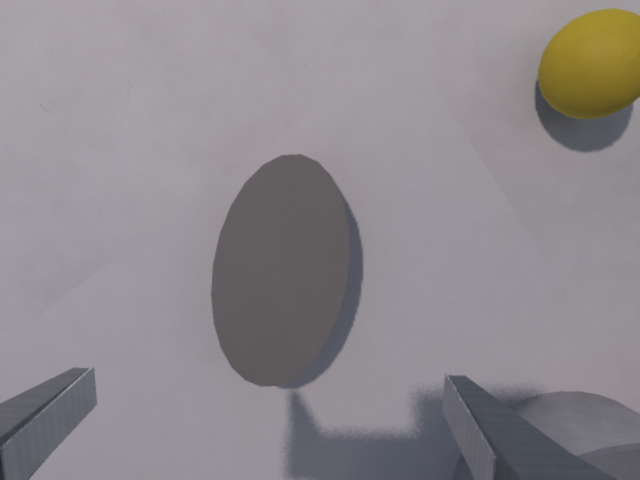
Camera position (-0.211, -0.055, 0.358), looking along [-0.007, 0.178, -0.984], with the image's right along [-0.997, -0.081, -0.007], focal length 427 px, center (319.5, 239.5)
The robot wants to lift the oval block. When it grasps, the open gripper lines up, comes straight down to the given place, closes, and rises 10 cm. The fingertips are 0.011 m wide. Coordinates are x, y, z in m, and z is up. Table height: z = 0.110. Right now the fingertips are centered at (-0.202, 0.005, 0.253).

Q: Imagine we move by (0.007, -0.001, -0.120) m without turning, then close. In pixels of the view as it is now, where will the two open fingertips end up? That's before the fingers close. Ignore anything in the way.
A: (197, 269) and (369, 272)

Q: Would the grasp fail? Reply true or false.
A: false
